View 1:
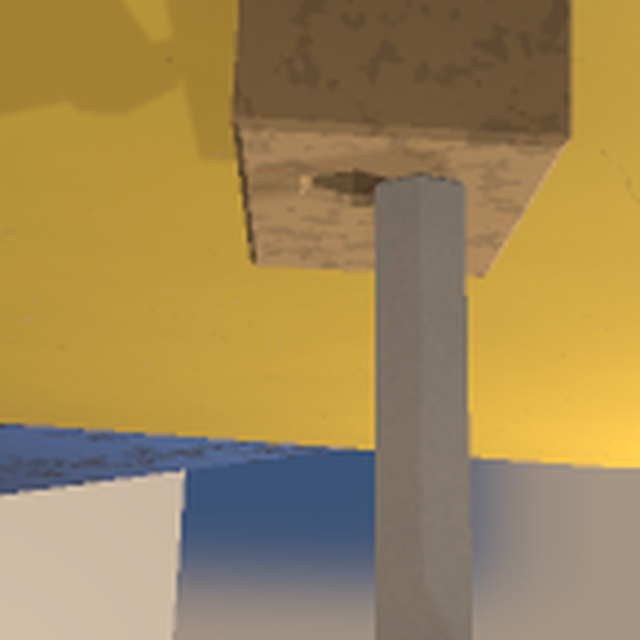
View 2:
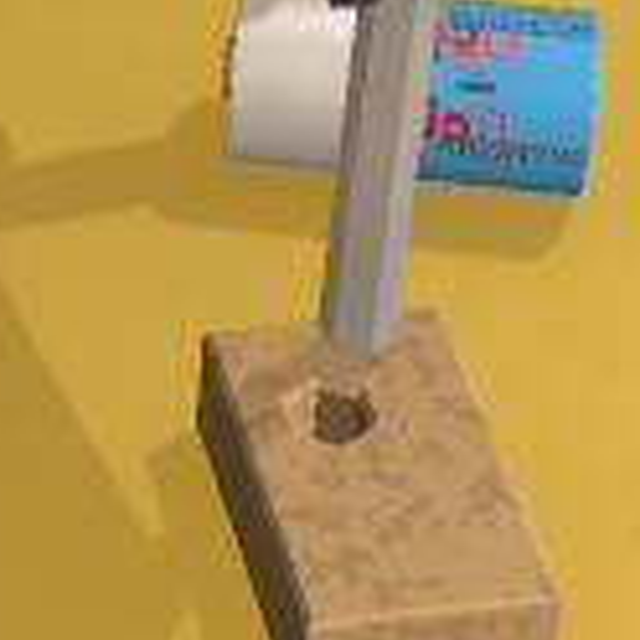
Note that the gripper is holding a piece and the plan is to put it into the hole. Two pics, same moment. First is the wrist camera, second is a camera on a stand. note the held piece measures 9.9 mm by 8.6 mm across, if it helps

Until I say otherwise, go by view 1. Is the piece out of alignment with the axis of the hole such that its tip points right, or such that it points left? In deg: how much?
Left, 1.9°
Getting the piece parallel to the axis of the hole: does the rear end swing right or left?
Left
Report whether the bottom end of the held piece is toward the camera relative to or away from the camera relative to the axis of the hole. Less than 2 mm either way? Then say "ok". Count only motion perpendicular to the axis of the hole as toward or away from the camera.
Toward
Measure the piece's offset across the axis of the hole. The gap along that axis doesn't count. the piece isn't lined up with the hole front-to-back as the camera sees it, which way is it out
forward, toward the camera
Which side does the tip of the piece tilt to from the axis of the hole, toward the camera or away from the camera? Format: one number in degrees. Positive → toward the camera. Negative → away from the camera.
-1.7
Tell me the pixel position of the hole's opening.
(353, 190)
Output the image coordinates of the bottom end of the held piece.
(420, 188)
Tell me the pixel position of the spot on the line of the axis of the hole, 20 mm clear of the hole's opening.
(345, 376)
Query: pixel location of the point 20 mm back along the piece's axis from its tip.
(421, 389)
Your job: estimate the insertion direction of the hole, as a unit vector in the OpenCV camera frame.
[0.03, -0.97, 0.25]
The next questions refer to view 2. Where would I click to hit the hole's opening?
(328, 410)
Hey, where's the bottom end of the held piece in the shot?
(355, 332)
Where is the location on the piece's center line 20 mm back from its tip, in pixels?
(371, 211)
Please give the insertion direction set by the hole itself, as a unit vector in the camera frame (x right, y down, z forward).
[-0.01, 0.81, 0.59]
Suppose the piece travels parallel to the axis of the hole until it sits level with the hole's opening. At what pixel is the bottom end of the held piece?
(353, 348)
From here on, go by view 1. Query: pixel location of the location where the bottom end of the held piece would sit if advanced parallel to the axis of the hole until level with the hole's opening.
(420, 160)
